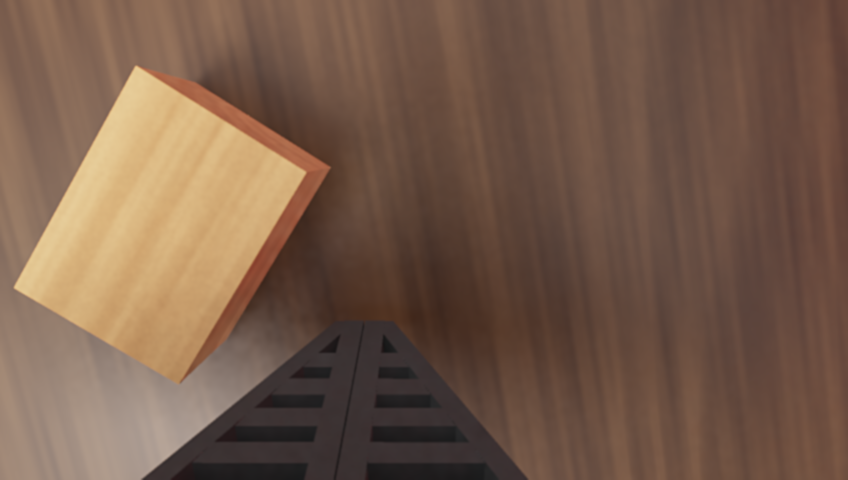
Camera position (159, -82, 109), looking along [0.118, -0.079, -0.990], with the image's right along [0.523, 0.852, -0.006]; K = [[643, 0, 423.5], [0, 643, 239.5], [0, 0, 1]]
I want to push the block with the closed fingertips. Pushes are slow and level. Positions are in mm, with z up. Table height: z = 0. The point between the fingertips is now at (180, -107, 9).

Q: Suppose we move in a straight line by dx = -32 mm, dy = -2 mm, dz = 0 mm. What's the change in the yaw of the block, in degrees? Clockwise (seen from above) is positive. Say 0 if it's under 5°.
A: -24

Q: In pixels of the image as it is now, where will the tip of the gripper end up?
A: (248, 181)

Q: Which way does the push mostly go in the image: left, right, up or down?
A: up

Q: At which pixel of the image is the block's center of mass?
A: (187, 221)
